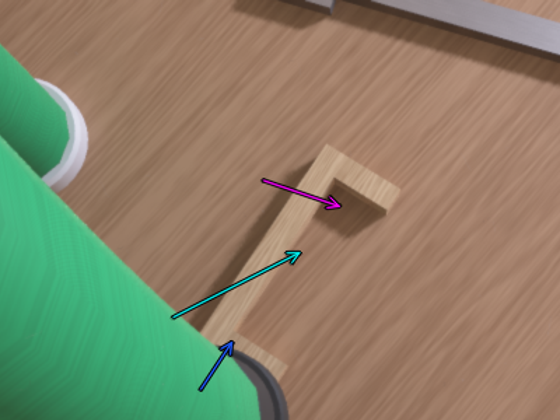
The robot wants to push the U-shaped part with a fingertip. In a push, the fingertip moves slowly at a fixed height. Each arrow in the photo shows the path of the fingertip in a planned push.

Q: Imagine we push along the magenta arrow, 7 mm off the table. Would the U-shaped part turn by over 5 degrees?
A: Yes.
